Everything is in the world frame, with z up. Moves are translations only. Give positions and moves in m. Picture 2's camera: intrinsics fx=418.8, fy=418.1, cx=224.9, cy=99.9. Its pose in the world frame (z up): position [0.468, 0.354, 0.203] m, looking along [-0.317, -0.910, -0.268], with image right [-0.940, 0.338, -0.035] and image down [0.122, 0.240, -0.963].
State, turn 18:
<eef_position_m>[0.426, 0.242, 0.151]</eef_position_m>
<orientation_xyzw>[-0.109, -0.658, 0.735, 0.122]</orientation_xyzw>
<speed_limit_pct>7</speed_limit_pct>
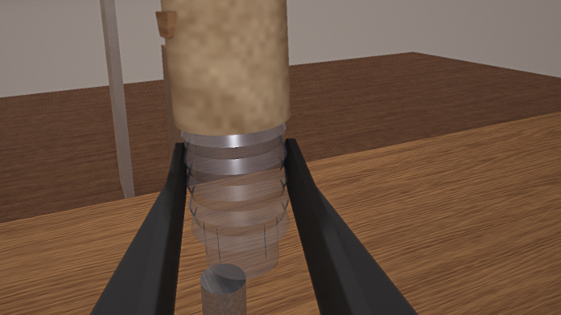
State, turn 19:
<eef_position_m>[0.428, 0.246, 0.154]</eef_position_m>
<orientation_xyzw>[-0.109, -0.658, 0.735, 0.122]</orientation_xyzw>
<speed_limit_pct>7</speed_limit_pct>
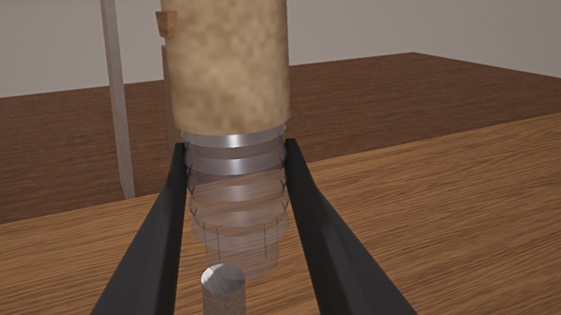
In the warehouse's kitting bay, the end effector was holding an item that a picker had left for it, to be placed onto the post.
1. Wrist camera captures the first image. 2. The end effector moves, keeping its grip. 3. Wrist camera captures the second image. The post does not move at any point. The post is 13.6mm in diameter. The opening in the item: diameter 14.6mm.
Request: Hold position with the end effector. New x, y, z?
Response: [0.428, 0.246, 0.154]
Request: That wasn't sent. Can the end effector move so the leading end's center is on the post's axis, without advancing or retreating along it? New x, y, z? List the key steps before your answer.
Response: Now at [0.428, 0.246, 0.154]
Move by [0.006, -0.001, 0.000]
x: 0.428 + 0.006 = 0.434
y: 0.246 - 0.001 = 0.245
z: 0.154 + 0.000 = 0.154
=> [0.434, 0.245, 0.154]
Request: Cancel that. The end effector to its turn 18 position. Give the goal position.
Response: [0.426, 0.242, 0.151]
